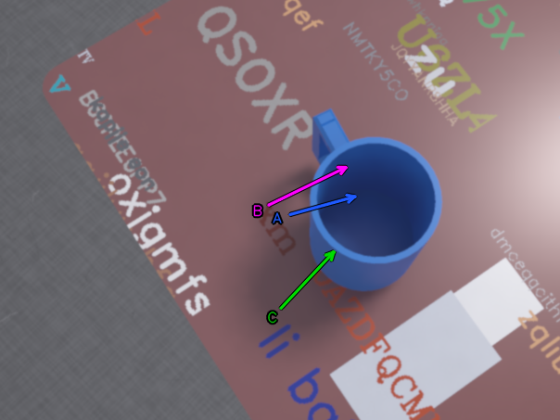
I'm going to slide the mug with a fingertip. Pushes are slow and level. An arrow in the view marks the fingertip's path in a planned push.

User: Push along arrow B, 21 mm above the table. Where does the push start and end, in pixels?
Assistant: From [268, 205] to [346, 167]

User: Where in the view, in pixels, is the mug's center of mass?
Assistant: [363, 213]

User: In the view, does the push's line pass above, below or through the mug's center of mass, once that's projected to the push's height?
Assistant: Above it

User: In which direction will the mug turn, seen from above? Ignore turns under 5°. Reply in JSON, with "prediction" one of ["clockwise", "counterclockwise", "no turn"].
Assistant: {"prediction": "clockwise"}
